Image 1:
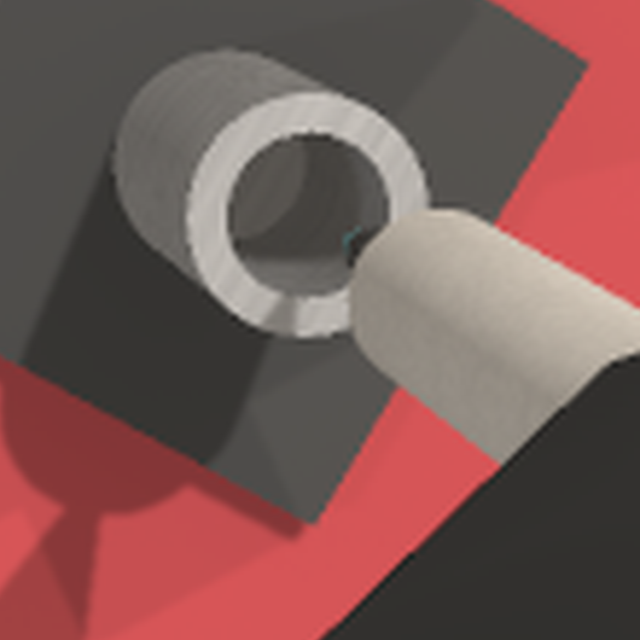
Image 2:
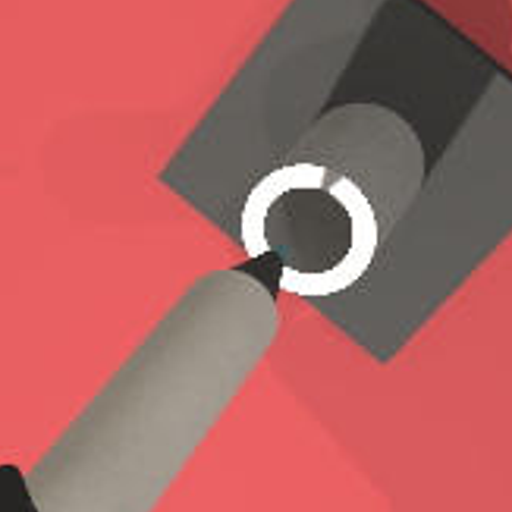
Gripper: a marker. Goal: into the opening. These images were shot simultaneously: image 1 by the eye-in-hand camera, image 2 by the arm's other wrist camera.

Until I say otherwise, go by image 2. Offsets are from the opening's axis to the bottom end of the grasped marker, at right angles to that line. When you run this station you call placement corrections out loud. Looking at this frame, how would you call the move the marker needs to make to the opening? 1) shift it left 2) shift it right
2
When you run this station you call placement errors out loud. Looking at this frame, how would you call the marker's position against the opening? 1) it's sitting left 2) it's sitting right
1
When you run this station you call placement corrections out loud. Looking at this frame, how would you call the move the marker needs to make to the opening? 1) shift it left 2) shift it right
2
